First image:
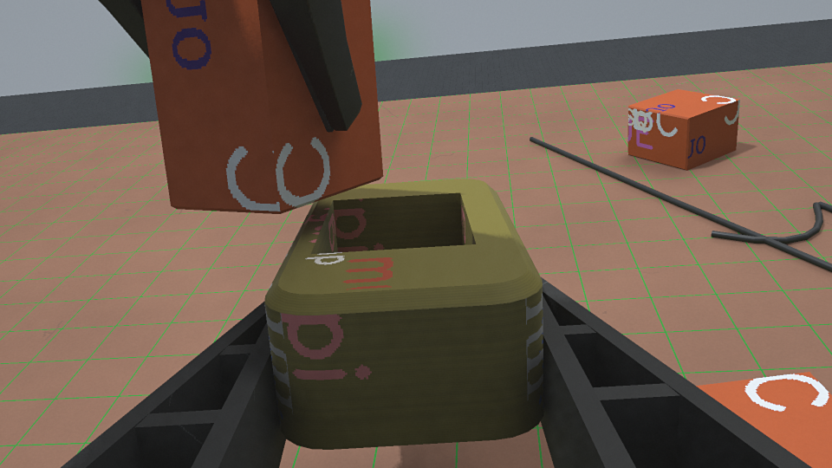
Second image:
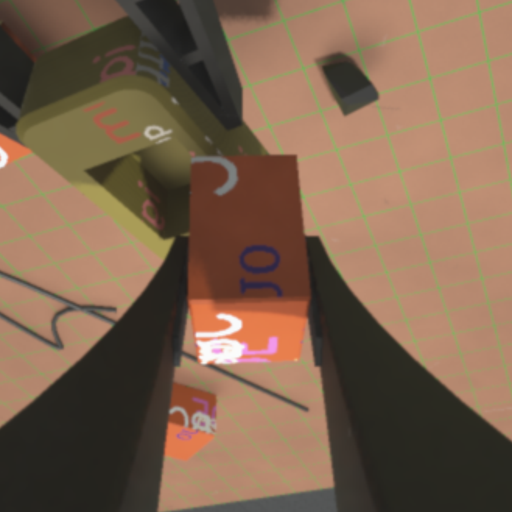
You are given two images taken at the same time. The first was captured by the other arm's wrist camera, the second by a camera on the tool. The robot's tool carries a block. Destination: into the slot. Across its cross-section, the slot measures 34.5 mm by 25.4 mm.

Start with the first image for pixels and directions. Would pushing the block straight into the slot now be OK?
Not yet. Swing the block's tail end 2.9 degrees towards the camera, pivoting on its leading end. Turn it 27.6 degrees counterclockwise, as seen from its tail end. Move the block 19.0 mm right and 5.1 mm towards the camera. Then guide it straight in.

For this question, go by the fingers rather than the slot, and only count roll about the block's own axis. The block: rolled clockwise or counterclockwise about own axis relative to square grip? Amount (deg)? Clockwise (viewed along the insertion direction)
clockwise, 0.1 degrees

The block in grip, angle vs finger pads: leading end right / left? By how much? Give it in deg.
right, 1.9 degrees
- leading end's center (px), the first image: (284,193)
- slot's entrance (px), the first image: (395,219)
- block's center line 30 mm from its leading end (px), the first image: (265,18)
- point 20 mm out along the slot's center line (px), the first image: (387,105)
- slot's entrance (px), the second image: (168,193)
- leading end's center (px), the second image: (244,195)
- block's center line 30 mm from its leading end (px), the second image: (248,316)
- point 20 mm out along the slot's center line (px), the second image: (162,264)
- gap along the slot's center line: 5.2 mm
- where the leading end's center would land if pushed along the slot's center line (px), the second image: (244,177)
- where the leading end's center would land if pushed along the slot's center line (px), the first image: (287,221)
